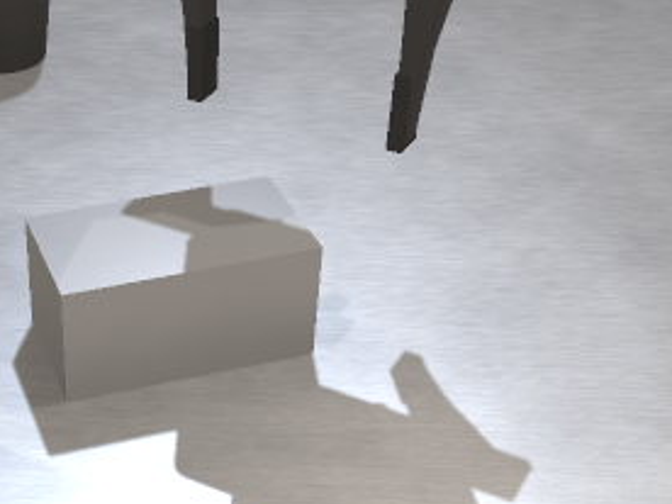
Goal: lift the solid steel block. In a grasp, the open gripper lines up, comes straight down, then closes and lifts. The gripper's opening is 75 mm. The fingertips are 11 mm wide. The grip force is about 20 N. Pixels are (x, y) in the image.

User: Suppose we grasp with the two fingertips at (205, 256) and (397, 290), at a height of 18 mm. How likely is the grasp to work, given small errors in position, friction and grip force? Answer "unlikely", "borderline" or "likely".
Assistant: unlikely
